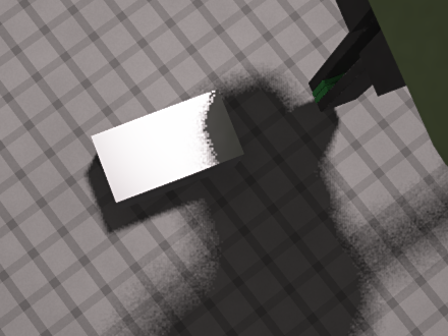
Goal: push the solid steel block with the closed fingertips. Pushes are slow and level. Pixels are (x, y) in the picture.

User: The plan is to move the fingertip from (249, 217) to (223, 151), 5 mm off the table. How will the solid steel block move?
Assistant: It slides, and turns counterclockwise by about 20° (seen from above).
